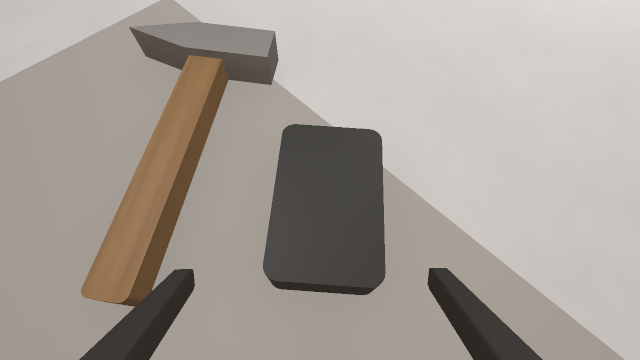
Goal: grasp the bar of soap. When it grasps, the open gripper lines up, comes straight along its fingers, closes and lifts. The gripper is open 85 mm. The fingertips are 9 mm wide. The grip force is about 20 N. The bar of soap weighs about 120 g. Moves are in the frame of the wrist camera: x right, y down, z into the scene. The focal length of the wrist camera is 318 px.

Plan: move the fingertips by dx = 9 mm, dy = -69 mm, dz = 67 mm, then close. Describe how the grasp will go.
The fingers miss it, and close on air.

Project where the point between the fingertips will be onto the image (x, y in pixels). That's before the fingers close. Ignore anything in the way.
(331, 122)

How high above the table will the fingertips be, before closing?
39 mm

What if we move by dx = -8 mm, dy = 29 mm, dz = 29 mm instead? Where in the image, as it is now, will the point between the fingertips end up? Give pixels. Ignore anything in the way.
(296, 320)

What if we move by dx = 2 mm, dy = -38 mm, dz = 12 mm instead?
(318, 173)

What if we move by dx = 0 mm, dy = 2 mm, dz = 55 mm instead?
(314, 249)

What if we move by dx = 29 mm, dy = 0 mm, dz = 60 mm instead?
(367, 244)
